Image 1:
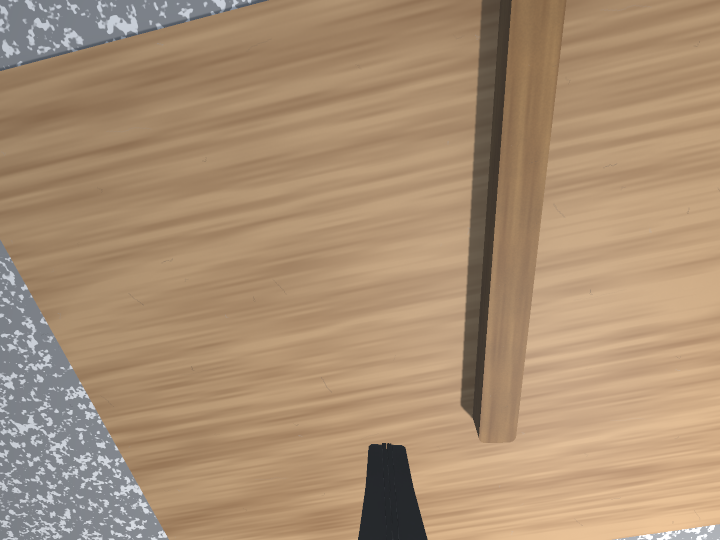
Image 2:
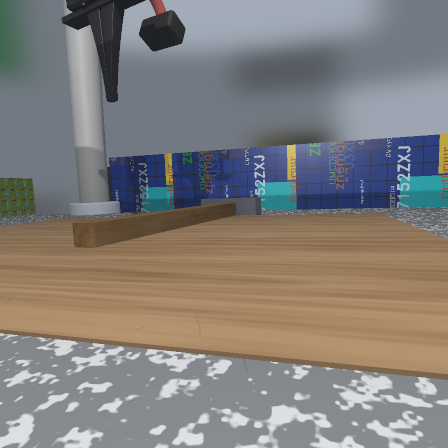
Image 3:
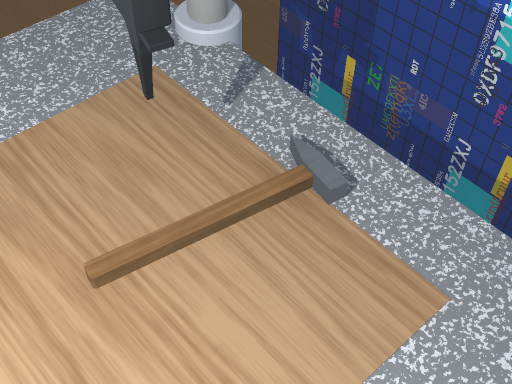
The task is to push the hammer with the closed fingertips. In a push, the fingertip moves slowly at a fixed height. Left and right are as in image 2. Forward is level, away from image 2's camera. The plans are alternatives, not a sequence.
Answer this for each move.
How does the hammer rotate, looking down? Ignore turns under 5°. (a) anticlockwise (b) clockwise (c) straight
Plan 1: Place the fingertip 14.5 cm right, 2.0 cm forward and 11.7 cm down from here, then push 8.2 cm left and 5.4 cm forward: b
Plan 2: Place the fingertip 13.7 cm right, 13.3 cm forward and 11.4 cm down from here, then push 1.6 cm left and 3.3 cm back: c
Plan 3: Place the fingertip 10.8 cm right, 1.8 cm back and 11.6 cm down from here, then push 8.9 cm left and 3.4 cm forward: b
